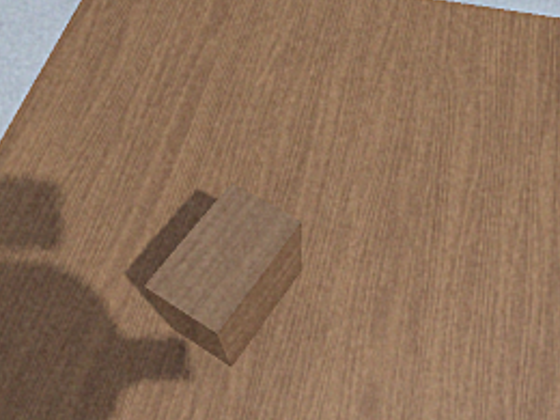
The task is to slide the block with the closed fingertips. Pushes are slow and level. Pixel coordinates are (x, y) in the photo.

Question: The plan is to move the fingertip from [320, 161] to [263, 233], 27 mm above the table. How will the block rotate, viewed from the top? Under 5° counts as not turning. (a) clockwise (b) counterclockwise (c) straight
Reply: c
